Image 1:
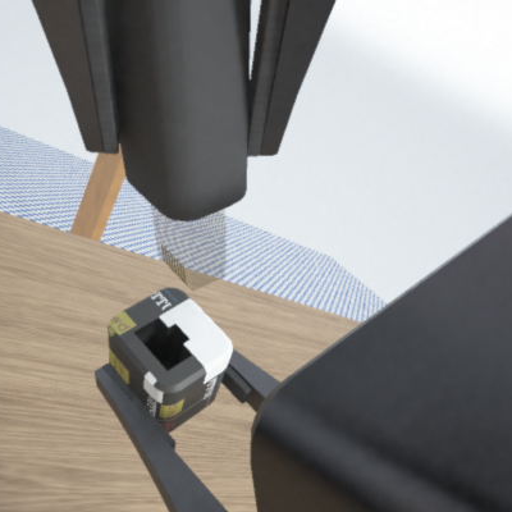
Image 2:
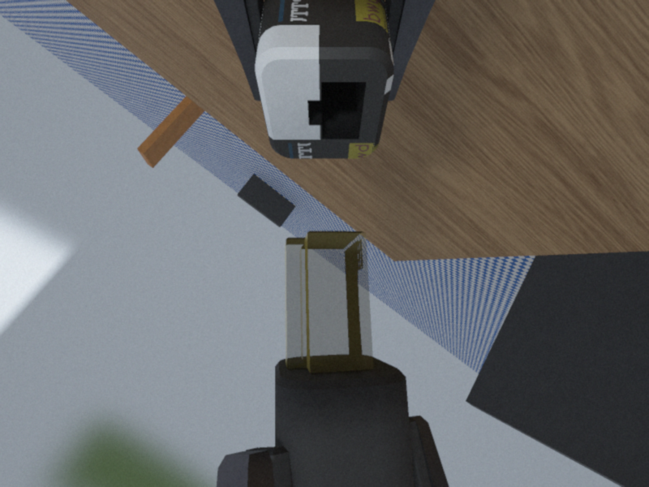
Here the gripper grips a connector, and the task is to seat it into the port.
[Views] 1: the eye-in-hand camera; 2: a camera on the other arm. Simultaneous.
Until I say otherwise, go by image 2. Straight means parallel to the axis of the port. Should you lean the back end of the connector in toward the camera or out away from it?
toward

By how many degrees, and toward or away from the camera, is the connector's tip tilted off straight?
14 degrees, toward the camera.

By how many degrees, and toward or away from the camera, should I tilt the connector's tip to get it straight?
14 degrees, away from the camera.

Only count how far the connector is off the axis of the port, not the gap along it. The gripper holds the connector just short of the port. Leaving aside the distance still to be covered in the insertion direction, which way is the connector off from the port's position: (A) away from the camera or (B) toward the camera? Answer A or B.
B

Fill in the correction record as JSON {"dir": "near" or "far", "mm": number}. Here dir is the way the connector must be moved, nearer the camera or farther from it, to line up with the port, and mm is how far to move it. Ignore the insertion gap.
{"dir": "far", "mm": 2.1}

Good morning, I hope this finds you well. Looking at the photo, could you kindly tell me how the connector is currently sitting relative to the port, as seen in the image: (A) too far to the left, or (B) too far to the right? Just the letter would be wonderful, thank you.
A
